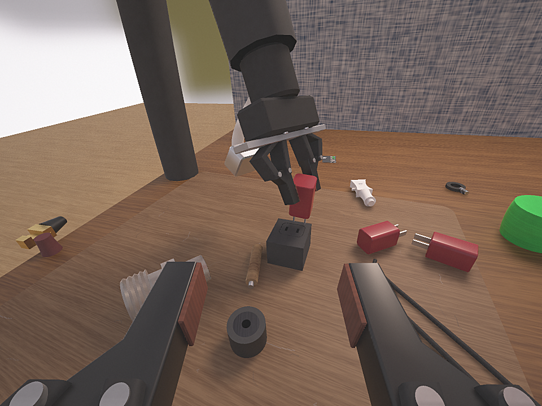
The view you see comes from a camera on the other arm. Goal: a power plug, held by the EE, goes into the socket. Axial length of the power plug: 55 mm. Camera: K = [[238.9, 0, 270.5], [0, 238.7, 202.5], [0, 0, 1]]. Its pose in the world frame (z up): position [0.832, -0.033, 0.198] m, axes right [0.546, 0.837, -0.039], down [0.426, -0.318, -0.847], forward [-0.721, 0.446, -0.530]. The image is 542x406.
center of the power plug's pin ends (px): (299, 221)
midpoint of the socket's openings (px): (292, 229)
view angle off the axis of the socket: 52°
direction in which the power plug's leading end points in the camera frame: [-0.01, 0.79, 0.61]
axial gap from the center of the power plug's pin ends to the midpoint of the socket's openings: 3 mm
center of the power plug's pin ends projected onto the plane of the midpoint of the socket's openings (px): (299, 223)
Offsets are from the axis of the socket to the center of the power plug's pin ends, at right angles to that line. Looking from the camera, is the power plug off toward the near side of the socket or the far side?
Far side
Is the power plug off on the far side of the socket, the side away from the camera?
Yes
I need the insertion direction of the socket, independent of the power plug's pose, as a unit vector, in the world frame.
[0.00, 0.00, -1.00]
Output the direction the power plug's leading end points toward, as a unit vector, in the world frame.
[-0.11, 0.01, -0.99]
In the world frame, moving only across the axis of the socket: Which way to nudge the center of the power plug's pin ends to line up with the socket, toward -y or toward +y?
-y
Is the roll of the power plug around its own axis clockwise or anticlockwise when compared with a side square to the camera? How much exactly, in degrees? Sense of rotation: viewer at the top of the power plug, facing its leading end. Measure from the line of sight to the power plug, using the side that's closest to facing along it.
Can't tell exactly from this view: probably between 30° clockwise and 0°. I'd look again from closer, or from another side.
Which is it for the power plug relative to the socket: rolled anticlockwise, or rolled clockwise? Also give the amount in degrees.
Hard to tell from this view: probably between 4° clockwise and 26° anticlockwise. I'd look again from closer, or from another side.
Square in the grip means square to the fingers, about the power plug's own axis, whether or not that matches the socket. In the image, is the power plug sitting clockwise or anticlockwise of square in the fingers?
anticlockwise
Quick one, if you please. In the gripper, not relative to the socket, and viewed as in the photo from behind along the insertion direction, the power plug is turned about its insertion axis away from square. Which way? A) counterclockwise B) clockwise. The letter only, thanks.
A
